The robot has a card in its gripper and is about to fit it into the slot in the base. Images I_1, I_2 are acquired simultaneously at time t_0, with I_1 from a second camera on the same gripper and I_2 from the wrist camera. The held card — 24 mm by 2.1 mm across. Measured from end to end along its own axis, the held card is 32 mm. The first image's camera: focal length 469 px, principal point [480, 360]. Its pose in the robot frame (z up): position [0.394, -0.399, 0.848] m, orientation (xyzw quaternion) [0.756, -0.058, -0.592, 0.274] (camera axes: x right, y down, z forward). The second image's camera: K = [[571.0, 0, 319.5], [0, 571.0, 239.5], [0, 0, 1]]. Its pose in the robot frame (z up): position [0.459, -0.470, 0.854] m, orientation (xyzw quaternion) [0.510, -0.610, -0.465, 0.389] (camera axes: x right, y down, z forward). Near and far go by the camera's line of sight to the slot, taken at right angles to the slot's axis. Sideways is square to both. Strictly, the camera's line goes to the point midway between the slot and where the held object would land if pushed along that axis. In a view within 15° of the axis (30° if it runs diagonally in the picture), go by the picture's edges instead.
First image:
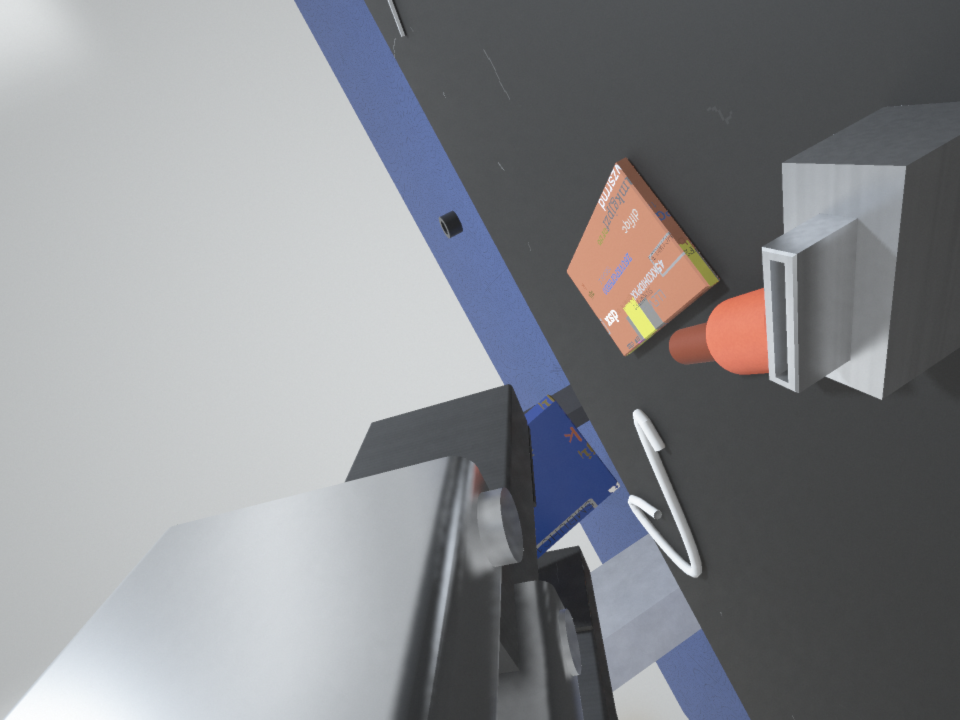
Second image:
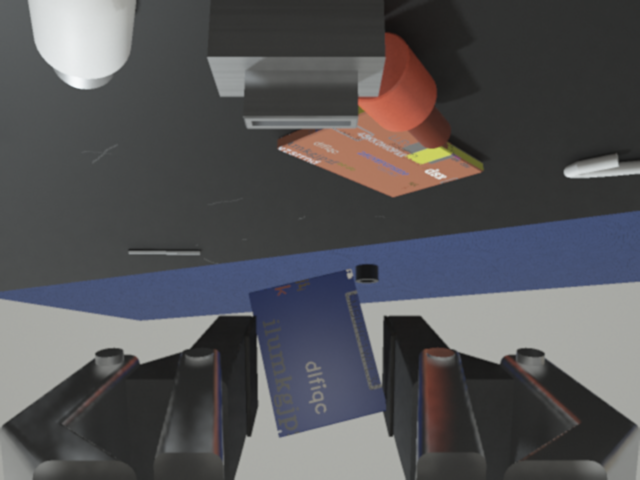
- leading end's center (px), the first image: [587, 442]
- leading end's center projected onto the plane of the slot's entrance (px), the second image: [301, 123]
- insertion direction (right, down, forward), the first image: [0.86, -0.48, 0.15]
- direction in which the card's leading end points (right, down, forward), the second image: [-0.24, -0.94, 0.26]
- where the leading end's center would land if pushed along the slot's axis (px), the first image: [778, 325]
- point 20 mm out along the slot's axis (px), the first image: [686, 382]
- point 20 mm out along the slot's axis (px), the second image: [300, 199]

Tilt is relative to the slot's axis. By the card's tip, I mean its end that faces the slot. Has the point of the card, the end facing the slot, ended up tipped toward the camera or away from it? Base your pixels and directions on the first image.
Toward the camera

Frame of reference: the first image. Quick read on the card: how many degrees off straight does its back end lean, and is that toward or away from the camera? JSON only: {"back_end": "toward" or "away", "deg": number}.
{"back_end": "away", "deg": 10}
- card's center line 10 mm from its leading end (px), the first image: [540, 484]
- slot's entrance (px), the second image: [301, 123]
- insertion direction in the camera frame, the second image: [0.00, -0.96, 0.26]

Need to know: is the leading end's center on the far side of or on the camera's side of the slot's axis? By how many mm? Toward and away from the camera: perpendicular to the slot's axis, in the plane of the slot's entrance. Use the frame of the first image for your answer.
0.1 mm to the far side
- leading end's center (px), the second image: [300, 281]
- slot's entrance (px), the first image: [779, 325]
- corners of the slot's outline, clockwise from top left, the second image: [251, 120], [351, 120], [350, 125], [252, 125]
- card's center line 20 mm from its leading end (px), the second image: [320, 368]

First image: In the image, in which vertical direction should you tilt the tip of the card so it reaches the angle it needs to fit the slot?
Down
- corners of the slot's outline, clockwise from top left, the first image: [769, 259], [784, 263], [788, 383], [775, 377]

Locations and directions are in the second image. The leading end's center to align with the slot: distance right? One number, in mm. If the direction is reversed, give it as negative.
-0.1
